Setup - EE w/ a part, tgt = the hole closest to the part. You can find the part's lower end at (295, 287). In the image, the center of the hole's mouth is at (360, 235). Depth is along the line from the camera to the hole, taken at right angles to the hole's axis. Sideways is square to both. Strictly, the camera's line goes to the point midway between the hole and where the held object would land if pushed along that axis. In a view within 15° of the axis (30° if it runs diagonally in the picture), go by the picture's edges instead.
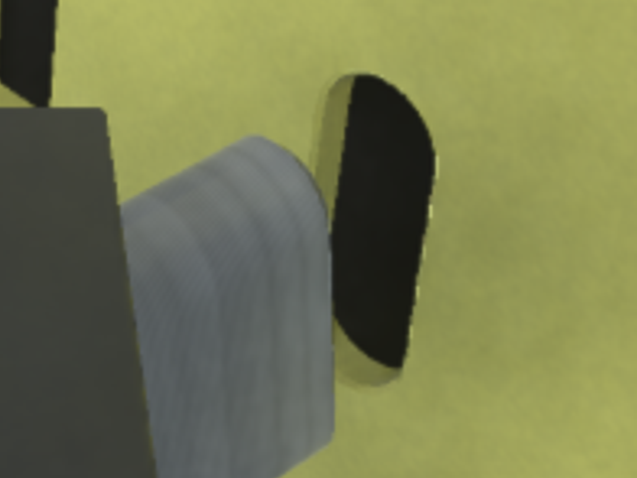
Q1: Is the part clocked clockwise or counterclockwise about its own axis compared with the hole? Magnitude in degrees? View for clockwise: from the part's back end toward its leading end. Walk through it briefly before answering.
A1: Across its leading end, its midline runs from (260, 260) to (332, 316)
Matched to the hole, that would run from (260, 257) to (332, 319)
So it's rolled about 4° counterclockwise
Answer: Counterclockwise, 4°
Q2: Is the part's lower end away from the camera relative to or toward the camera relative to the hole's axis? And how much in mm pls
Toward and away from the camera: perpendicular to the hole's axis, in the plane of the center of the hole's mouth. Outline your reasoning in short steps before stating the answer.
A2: Leading end at (295, 287), hole at (360, 235)
Gap along the axis ≈ 9.1 mm
Pushed straight in, it lands at (373, 239)
Its miss has a component of 8.9 px toward the camera
Scale that way ≈ 8.6 px/mm
Offset = 8.9 / 8.6 = 1.0 mm
Answer: Toward, 1.0 mm
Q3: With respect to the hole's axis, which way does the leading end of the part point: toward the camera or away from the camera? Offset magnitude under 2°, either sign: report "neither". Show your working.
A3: If it were straight, the part would be seen about 51° from end-on
It's seen about 61° from end-on
Its back end leans 61 - 51 = 10° away from the camera, so its leading end points toward the camera
Answer: Toward
